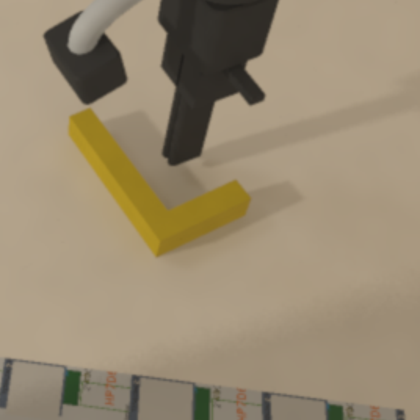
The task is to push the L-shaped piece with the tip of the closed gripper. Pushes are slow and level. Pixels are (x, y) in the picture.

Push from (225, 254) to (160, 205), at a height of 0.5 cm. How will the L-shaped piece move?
It slides along with almost no turn.
